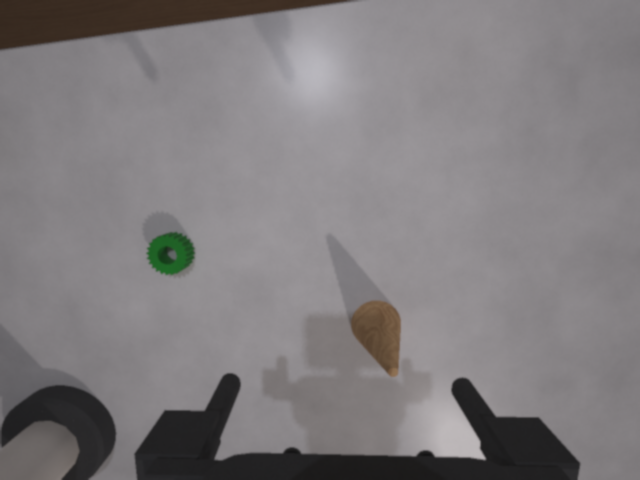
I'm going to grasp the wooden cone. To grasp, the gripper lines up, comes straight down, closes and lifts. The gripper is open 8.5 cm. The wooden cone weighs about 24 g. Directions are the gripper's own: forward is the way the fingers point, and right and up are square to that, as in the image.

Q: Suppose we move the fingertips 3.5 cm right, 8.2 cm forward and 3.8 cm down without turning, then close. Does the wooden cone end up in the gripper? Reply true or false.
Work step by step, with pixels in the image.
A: Open fingertips: (325, 359) and (450, 362)
Their height above the table: 5.7 cm
Way in: clear.
The fingers overlap it by 1.4 cm from their tips.
Width at the pads: 1.2 cm
Once gripped, the pads press on it about 15° from head-on.
Weight: about 24 g
Center of mass: (380, 335), 0.0 cm horizontally from the middle of where it's gripped
The pads can hold that.
Answer: true
